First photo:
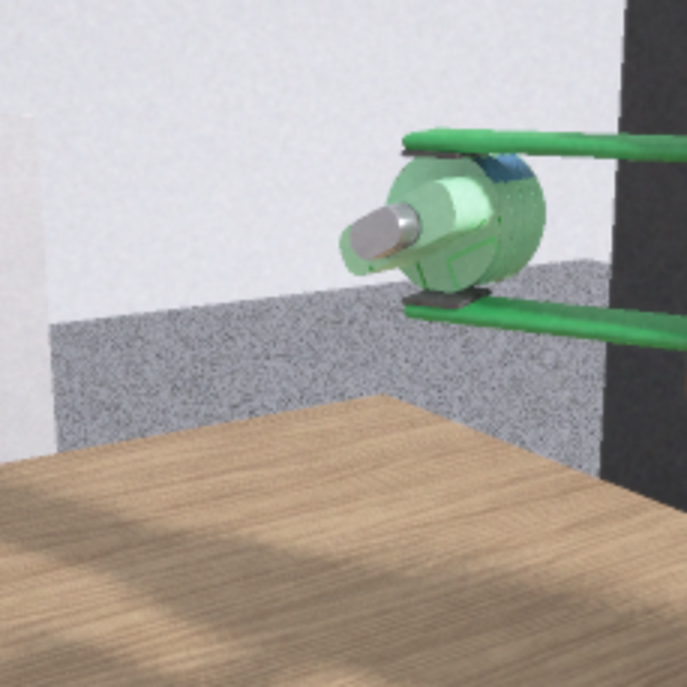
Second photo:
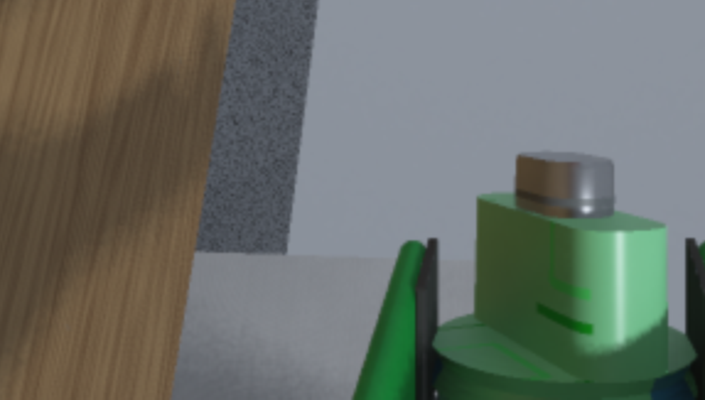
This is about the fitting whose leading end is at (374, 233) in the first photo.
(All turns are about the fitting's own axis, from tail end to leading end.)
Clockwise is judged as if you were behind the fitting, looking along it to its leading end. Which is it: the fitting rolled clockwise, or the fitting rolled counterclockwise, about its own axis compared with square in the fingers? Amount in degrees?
26° clockwise
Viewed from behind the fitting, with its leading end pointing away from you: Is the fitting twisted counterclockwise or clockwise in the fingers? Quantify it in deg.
26° clockwise
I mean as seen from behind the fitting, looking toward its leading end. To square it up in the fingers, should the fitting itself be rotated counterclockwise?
Yes
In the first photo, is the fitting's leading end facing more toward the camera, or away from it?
Toward
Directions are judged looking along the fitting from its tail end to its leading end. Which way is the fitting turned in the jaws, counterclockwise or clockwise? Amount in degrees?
26° clockwise
